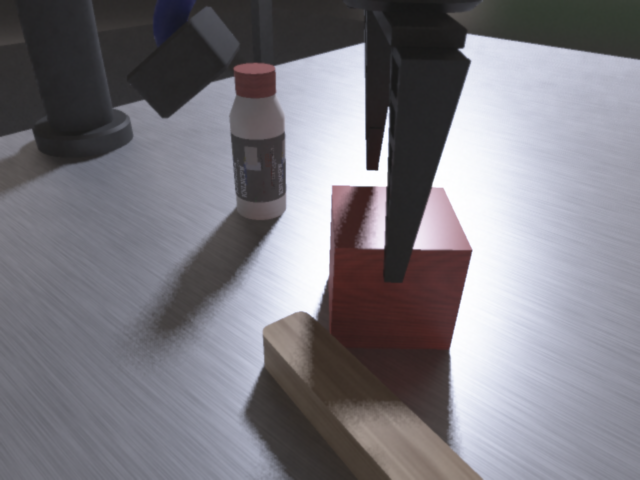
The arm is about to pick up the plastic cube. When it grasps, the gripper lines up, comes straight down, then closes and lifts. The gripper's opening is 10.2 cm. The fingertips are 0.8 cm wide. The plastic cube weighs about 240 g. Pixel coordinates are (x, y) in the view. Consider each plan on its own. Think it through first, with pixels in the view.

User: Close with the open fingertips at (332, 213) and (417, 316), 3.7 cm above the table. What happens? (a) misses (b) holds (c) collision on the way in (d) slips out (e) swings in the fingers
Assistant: Way in: clear.
The fingers overlap it by 2.8 cm from their tips.
Width at the pads: 7.1 cm
Once gripped, the pads press on it about 20° from head-on.
Weight: about 240 g
Center of mass: (388, 264), 1.2 cm horizontally from the middle of where it's gripped
The pads can hold that.
Answer: b

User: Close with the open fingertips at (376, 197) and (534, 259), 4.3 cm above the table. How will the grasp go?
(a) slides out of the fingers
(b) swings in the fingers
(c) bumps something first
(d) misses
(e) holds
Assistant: Way in: clear.
The fingers overlap it by 2.2 cm from their tips.
They meet a corner or a slope.
That's too steep for friction to hold.
Answer: a

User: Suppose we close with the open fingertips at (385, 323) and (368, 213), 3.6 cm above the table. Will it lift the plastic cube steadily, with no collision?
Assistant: Way in: clear.
The fingers overlap it by 2.9 cm from their tips.
Width at the pads: 6.3 cm
Once gripped, the pads press on it head-on.
Weight: about 240 g
Center of mass: (388, 264), 0.8 cm horizontally from the middle of where it's gripped
The pads can hold that.
Answer: Yes.

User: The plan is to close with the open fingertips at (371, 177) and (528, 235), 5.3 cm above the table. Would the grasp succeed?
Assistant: Way in: clear.
The fingers overlap it by 1.1 cm from their tips.
They only catch its edge, so the first finger pushes it aside.
Answer: No.

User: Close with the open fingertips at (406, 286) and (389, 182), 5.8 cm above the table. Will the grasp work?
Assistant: Way in: clear.
The fingers overlap it by 0.6 cm from their tips.
Width at the pads: 6.4 cm
Once gripped, the pads press on it head-on.
Weight: about 240 g
Center of mass: (388, 264), 0.1 cm horizontally from the middle of where it's gripped
The pads can hold that.
Answer: Yes
